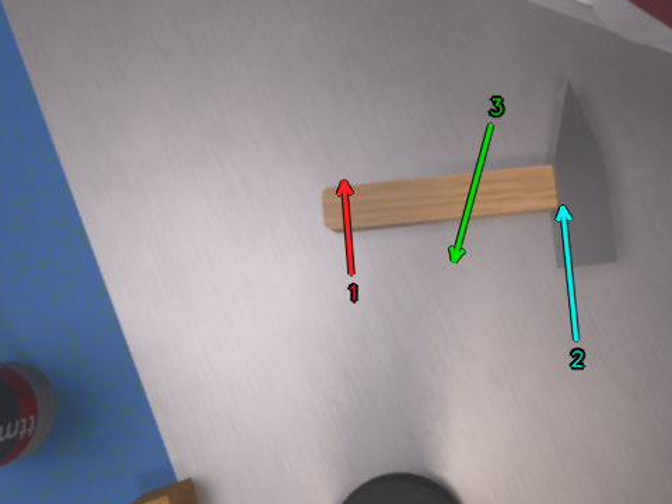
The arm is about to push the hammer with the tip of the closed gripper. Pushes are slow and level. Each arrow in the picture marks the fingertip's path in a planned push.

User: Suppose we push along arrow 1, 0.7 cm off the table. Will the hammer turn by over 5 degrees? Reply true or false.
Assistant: true
